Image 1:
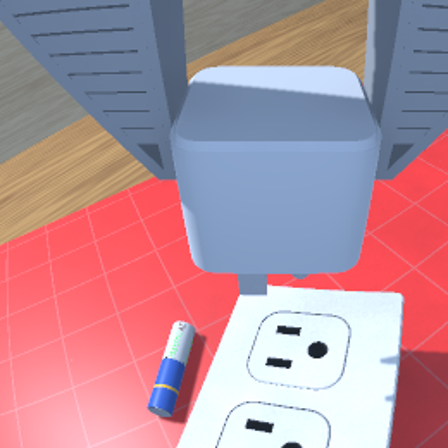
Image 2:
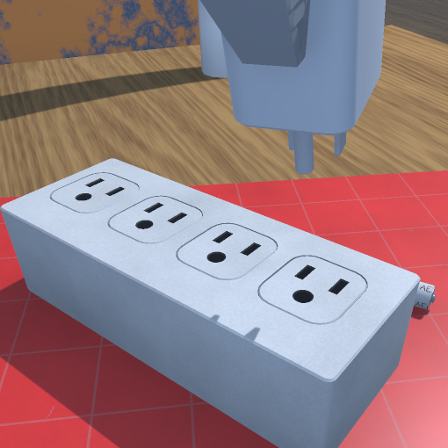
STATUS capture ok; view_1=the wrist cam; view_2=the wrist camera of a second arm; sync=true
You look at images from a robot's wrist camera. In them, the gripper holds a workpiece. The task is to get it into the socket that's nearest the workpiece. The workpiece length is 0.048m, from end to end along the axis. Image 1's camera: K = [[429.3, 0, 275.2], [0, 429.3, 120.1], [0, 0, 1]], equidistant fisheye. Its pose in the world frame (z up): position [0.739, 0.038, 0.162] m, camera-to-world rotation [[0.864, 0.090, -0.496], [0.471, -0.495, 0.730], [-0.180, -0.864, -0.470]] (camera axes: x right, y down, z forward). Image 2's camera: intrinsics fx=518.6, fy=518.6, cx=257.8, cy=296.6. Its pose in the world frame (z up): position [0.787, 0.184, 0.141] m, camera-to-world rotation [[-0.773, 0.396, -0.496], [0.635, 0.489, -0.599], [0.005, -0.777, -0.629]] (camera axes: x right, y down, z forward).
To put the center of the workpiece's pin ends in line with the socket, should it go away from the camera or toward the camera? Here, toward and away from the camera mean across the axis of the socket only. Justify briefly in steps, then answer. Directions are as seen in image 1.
Image 1: lower end at [275, 272], socket at [299, 348]
Image 2: lower end at [311, 157], socket at [313, 286]
Let g be the gap along the axis, d the offset away from image 1's camera, and s the offset to the right in image 1
s ≈ -0.6 mm
In image 1 it looks 19.3 mm out along the axis: 0.52 g + 0.85 d = 19.3
In image 2 it looks 34.2 mm out along the axis: 0.79 g - 0.03 d - 0.61 s = 34.2
Solving: g = 42.7 mm, d = -3.4 mm
Final answer: Away
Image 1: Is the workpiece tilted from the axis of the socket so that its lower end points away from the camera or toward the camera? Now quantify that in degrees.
Away, 5°
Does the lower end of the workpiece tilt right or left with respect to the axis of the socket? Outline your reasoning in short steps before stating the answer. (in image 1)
Lower end at [275, 272]
30 mm back along its center line: [275, 177]
If it were straight, that would be at [248, 174]
The difference has a component of 25.2 px right
At about 5.05 px/mm, that's 25.2 / 5.05 = 5.0 mm
Its upper end leans asin(5.0 / 30) = 10° that way, so its lower end points left
Final answer: Left
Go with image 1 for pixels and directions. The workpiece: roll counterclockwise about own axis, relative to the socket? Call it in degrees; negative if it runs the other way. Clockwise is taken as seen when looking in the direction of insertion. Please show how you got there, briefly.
Across its lower end, its midline runs from [241, 272] to [309, 272]
Matched to the socket, that would run from [243, 266] to [308, 279]
So it's rolled about 15° counterclockwise
Final answer: 15
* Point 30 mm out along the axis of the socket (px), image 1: [283, 292]
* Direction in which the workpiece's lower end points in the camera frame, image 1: [0.00, 0.85, 0.52]
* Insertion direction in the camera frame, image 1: [0.18, 0.86, 0.47]
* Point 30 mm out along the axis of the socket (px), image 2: [320, 202]
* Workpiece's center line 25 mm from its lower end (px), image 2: [308, 63]
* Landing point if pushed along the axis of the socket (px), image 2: [302, 284]
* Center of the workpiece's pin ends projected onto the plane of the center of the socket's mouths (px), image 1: [300, 357]
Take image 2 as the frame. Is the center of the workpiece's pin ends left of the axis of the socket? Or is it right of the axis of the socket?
Left
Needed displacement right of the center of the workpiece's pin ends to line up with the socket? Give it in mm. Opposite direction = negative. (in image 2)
3.5
